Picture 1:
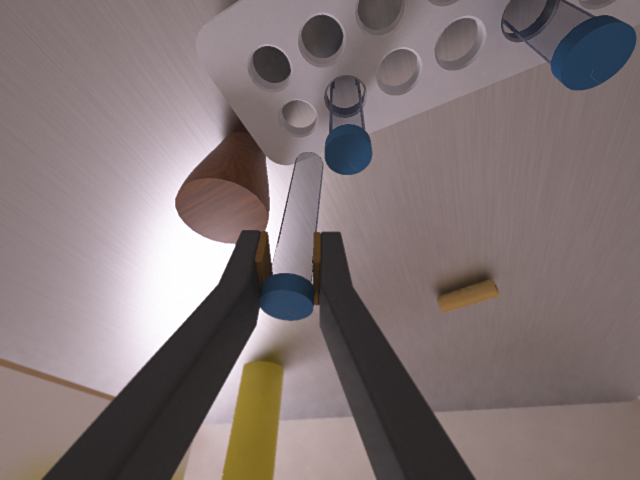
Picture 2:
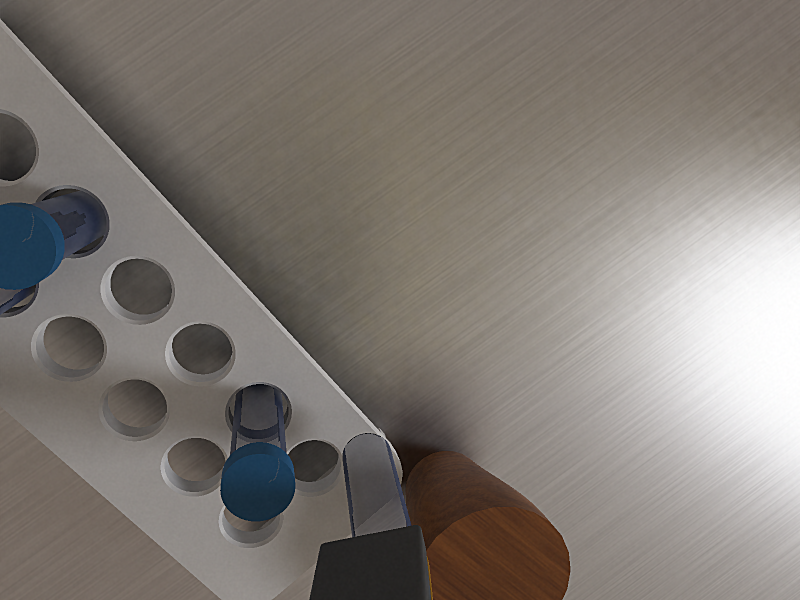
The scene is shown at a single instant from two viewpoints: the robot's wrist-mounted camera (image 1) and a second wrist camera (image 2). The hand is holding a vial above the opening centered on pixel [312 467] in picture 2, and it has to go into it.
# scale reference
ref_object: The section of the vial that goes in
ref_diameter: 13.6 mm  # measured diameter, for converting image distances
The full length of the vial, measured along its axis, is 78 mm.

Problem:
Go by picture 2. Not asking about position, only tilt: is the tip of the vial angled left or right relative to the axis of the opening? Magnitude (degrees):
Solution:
Right, 3.6°

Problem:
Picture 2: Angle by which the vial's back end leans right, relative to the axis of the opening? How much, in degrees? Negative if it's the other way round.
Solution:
-3.6

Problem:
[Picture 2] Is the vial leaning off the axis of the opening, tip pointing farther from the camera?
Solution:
No

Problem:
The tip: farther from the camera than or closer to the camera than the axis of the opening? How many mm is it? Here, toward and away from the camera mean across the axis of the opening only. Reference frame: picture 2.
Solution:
Closer, 5.7 mm

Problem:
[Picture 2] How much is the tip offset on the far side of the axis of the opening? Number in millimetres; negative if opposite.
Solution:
-5.7
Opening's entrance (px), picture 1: [298, 119]
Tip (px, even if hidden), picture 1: [309, 163]
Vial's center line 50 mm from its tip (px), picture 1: [297, 238]
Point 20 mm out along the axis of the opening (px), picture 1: [294, 143]
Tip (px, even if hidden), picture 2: [366, 453]
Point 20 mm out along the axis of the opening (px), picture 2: [318, 502]
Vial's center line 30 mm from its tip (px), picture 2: [378, 515]
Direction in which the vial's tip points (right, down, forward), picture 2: [-0.14, -0.27, 0.95]
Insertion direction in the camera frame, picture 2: [-0.19, -0.22, 0.96]
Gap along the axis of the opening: 11.8 mm
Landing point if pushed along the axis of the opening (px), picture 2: [360, 436]
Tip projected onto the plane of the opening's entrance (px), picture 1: [310, 149]
